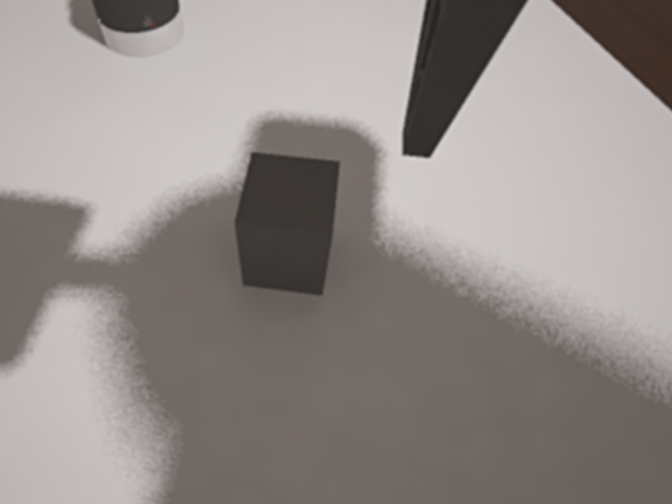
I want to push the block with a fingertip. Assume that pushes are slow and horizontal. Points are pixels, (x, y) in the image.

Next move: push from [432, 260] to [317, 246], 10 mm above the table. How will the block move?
It slides along with almost no turn.

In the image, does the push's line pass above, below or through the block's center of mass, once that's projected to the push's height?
Through it

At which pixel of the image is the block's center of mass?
[288, 227]

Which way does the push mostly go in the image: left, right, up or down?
left
